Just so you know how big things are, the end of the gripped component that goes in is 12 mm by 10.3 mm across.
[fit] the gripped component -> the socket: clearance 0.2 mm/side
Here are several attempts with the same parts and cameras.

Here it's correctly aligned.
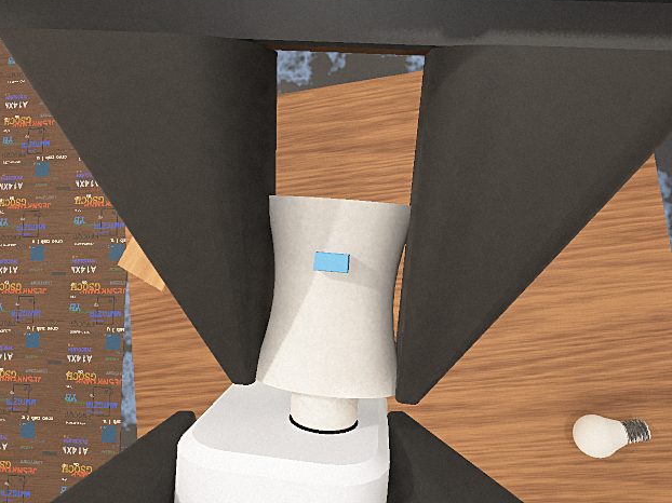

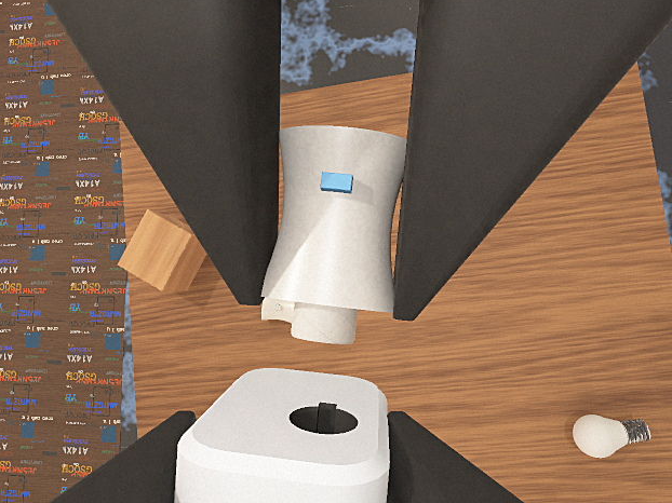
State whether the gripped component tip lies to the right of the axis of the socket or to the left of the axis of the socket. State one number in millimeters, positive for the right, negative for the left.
-1

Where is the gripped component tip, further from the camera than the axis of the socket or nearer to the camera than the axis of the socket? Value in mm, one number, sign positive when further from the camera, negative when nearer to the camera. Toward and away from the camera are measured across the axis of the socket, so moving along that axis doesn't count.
4
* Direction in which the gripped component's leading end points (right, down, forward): [-0.12, 0.99, -0.09]

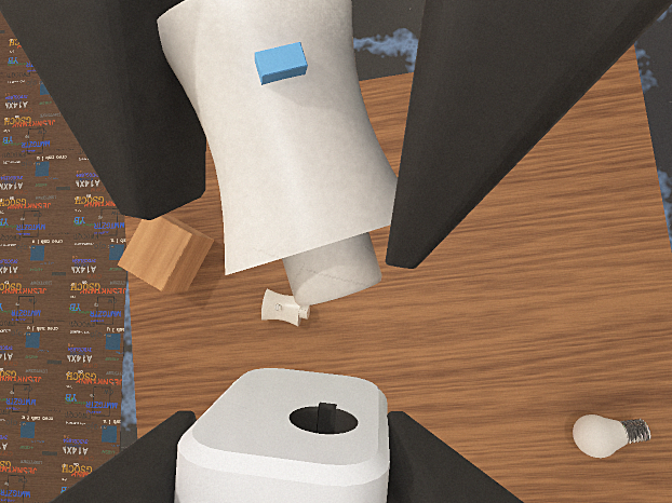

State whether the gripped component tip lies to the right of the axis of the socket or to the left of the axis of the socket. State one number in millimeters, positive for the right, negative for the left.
1

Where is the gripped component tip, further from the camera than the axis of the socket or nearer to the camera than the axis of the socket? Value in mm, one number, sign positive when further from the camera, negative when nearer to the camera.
-18
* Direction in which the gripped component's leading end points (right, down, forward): [0.29, 0.96, 0.01]

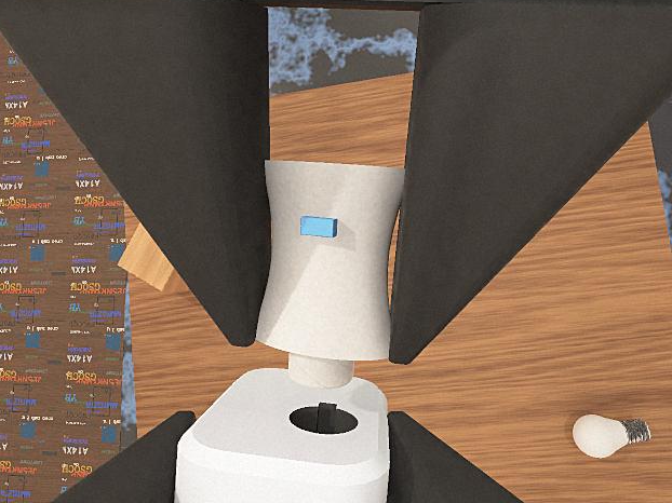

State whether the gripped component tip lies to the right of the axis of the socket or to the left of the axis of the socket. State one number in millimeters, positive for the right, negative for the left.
-1

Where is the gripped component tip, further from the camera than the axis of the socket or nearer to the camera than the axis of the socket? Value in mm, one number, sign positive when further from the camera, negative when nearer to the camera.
3
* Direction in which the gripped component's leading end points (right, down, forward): [-0.07, 0.99, 0.13]

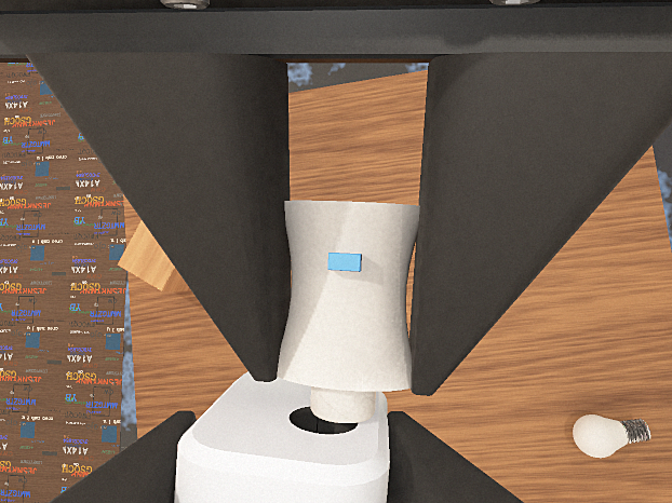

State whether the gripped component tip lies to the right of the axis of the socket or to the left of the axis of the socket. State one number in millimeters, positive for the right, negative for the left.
3

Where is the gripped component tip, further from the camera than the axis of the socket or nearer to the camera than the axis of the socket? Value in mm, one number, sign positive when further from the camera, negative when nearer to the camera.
3
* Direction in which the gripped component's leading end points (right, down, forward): [-0.05, 1.00, 0.02]

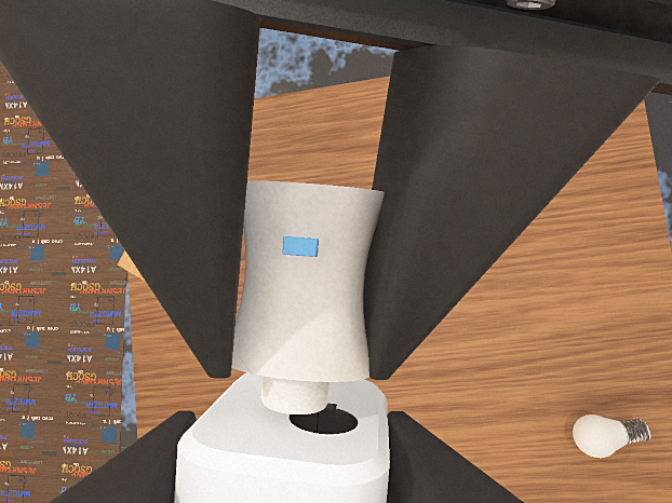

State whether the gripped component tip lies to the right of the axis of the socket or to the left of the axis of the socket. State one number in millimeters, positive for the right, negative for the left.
-5

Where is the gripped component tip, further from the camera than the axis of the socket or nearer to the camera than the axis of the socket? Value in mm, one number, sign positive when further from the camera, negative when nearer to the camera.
0
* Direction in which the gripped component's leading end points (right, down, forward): [-0.08, 1.00, 0.03]

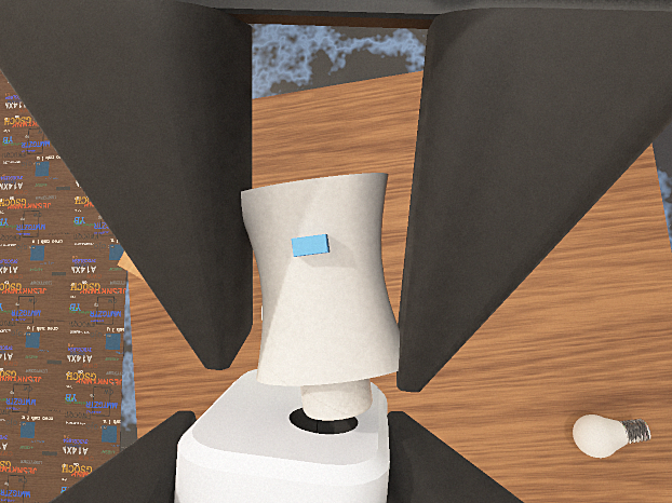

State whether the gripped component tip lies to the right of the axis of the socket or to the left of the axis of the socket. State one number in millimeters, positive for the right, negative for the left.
2

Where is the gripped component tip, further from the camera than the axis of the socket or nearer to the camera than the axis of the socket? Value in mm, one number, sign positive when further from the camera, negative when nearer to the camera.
-3
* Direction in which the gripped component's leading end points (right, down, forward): [0.13, 0.99, 0.00]

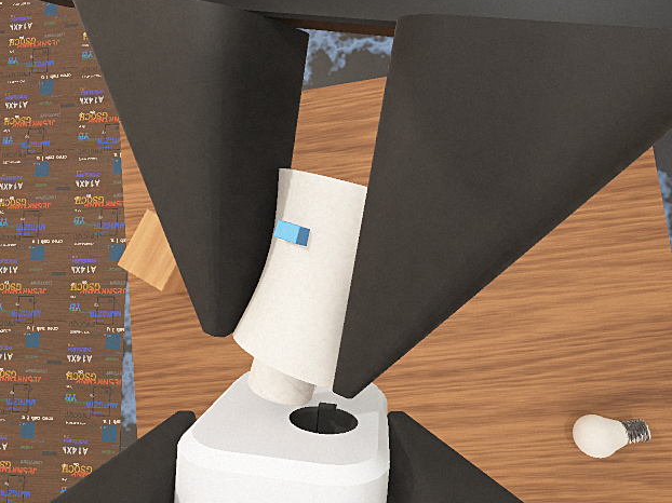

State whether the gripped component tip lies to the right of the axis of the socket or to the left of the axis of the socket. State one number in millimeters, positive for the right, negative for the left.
-7

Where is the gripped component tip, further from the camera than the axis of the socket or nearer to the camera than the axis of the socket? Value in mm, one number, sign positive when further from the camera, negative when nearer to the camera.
1
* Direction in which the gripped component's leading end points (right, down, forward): [-0.28, 0.96, 0.05]
